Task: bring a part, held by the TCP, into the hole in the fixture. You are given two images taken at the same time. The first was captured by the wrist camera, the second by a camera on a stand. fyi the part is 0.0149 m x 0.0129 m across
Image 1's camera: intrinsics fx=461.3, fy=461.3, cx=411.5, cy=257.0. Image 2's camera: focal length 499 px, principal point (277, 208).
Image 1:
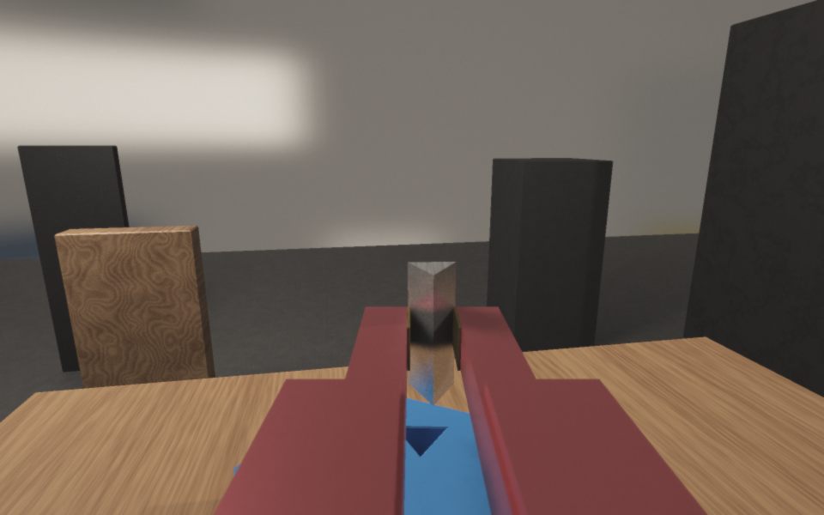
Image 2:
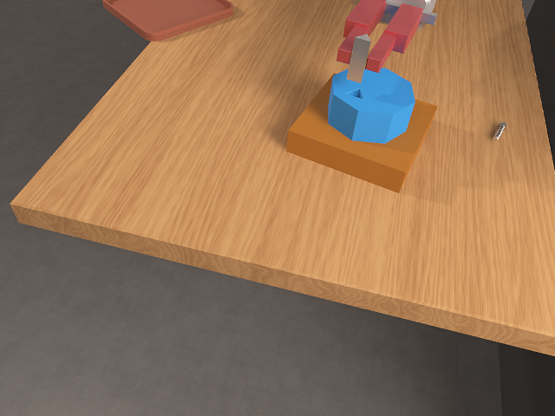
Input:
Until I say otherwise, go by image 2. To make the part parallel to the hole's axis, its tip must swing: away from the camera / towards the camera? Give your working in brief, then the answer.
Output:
If it were straight, the part would be seen about 58° from end-on
It's seen about 60° from end-on
Its upper end leans 60 - 58 = 2° away from the camera, so its tip points towards the camera
Final answer: Away
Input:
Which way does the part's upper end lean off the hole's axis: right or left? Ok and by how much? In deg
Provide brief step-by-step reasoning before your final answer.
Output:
Tip at (355, 79)
30 mm back along its center line: (361, 50)
If it were straight, that would be at (360, 50)
The difference has a component of 0.6 px right
At about 1.1 px/mm, that's 0.6 / 1.1 = 0.5 mm
Its upper end leans asin(0.5 / 30) = 1° that way, so its tip points left
Final answer: 1° right
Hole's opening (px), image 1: (420, 435)
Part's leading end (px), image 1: (432, 390)
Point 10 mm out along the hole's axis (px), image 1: (421, 409)
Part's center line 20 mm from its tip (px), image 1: (432, 334)
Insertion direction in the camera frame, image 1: [0.00, 0.97, 0.24]
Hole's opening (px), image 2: (356, 93)
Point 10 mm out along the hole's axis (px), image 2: (357, 84)
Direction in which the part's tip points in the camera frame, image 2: [-0.09, 0.70, 0.71]
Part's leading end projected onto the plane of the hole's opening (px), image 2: (352, 93)
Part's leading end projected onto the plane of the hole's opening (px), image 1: (431, 433)
